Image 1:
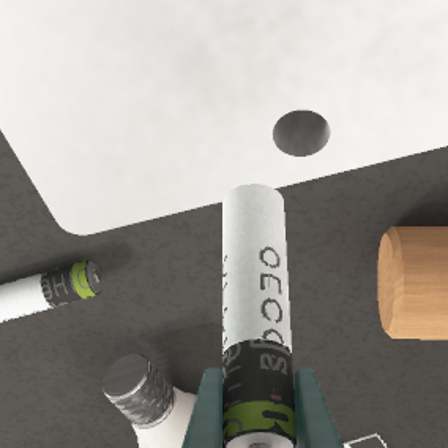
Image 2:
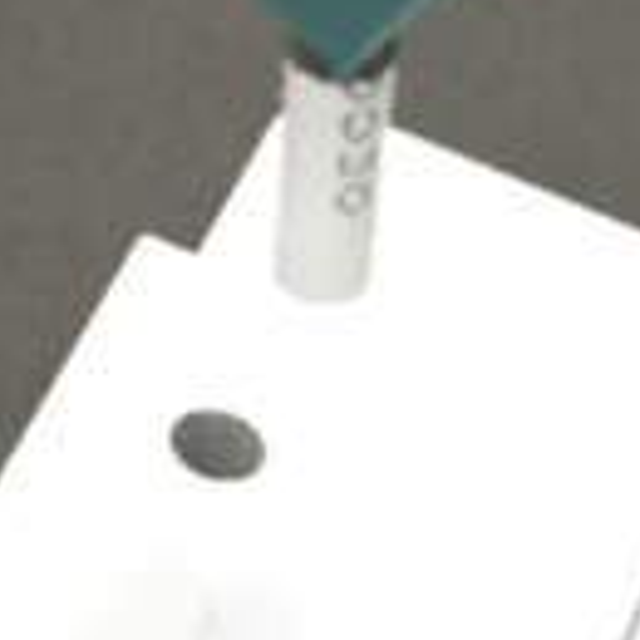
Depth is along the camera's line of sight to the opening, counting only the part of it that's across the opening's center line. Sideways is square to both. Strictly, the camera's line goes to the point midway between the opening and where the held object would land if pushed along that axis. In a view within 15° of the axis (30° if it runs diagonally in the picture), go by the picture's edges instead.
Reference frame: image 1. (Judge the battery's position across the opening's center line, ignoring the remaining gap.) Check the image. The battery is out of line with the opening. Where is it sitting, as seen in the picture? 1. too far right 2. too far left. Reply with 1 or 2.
2

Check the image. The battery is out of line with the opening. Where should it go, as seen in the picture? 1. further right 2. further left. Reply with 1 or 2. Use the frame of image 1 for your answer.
1

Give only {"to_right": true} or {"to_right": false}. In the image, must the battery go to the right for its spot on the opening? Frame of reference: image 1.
{"to_right": true}

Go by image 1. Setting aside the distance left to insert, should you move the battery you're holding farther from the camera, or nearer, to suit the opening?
Farther

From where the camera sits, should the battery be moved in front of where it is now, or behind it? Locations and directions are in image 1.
behind

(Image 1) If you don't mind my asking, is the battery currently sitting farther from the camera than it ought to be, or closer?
closer

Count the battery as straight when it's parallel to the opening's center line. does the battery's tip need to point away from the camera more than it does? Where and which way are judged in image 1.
yes
